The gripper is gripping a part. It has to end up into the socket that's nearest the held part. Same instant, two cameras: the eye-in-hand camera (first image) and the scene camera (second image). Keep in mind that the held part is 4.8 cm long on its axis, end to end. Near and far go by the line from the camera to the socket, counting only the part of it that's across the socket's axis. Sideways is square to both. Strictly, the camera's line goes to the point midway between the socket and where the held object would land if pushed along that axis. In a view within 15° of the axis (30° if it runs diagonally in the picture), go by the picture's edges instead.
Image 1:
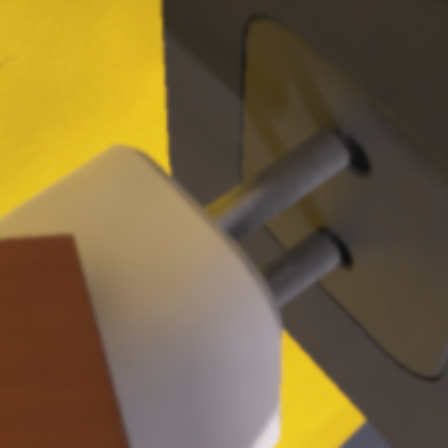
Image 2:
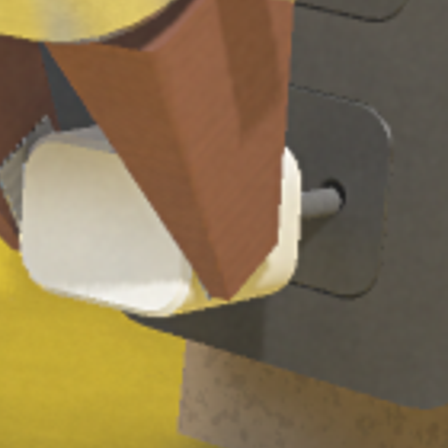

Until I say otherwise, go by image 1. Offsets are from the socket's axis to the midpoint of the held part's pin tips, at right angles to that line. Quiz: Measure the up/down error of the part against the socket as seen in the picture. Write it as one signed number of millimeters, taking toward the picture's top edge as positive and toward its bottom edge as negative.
+1.1 mm

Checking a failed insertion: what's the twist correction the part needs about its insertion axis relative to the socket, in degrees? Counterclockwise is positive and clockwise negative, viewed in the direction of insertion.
-3°
